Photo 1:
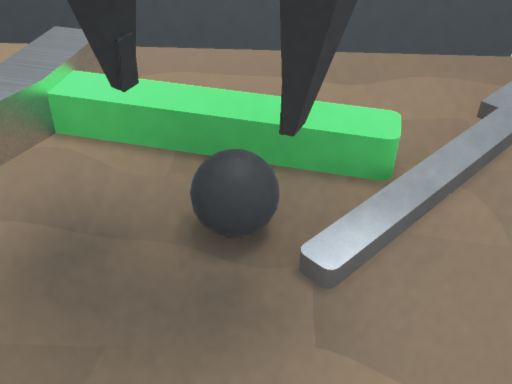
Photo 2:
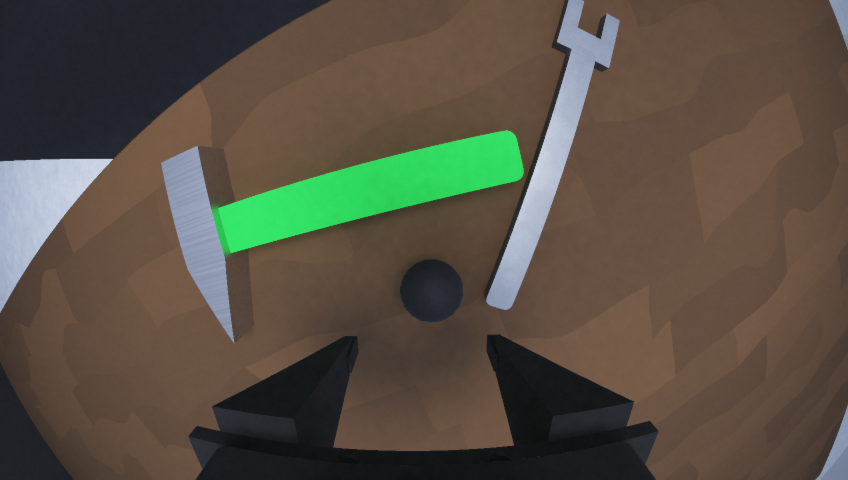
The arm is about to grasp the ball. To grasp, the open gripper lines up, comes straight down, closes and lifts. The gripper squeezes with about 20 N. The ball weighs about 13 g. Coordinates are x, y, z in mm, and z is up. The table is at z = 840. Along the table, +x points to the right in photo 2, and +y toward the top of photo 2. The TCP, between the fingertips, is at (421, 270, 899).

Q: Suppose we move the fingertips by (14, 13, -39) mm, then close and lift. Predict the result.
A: It's held firmly, and lifts cleanly.

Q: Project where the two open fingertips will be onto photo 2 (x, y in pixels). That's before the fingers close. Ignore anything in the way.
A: (393, 290) and (500, 288)

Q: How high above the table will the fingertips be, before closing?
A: 20 mm
